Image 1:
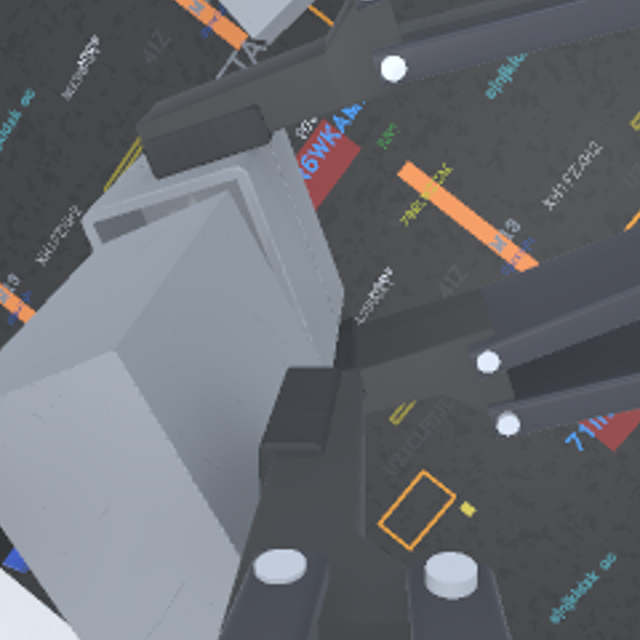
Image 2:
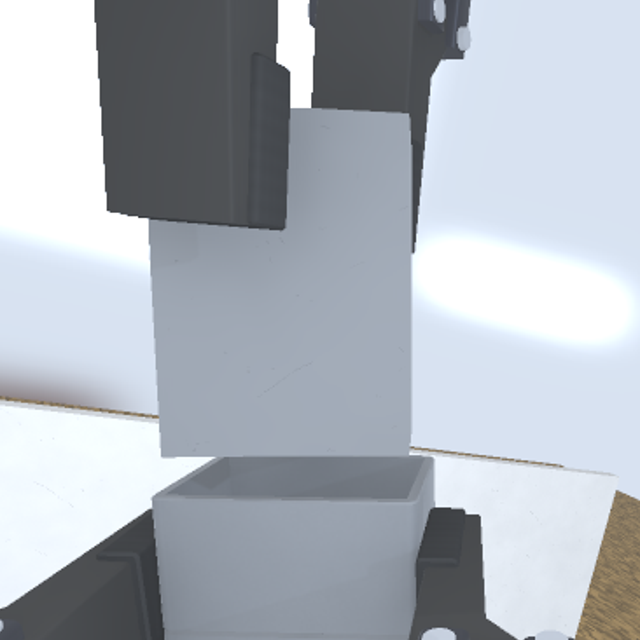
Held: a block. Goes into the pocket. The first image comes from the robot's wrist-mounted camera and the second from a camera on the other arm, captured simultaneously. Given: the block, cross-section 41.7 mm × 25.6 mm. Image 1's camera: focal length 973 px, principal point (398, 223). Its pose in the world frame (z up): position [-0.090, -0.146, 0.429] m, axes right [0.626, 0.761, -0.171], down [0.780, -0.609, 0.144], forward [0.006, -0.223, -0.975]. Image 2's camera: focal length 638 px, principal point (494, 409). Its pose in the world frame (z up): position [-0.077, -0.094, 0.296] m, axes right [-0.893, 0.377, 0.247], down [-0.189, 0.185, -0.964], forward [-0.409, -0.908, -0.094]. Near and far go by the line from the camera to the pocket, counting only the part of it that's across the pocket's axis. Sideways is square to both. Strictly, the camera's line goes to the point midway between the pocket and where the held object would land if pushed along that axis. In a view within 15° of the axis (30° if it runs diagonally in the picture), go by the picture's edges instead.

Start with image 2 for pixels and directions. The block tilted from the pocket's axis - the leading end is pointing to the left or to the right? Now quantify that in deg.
Left, 1 degree
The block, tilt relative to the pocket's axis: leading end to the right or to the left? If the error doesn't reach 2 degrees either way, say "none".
none
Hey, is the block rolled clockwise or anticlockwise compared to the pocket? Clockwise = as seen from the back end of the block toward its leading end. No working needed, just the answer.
Anticlockwise
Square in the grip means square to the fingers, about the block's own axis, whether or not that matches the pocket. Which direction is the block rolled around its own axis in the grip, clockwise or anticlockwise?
Anticlockwise
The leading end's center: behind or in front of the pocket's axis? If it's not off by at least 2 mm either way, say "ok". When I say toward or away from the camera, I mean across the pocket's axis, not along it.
In front
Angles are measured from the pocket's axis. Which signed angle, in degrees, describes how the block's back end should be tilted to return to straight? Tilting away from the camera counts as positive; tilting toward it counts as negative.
-3°
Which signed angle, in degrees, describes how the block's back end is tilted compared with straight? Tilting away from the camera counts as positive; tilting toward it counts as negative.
+3°
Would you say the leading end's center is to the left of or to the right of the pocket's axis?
Left
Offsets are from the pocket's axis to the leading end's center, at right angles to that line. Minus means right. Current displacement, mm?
1.0 mm
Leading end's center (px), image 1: (220, 319)
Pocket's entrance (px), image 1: (208, 308)
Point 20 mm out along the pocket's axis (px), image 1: (185, 358)
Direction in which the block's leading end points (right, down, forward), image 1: [0.06, -0.35, 0.94]
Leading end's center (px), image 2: (301, 442)
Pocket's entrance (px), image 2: (308, 474)
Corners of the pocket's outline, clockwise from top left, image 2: (164, 494), (228, 454), (425, 457), (406, 498)
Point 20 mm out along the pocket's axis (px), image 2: (304, 375)
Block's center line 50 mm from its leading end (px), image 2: (295, 173)
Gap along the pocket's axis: 7.5 mm
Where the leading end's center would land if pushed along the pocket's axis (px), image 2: (303, 479)
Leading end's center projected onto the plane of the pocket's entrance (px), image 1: (227, 302)
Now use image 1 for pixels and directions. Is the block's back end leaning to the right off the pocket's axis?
No
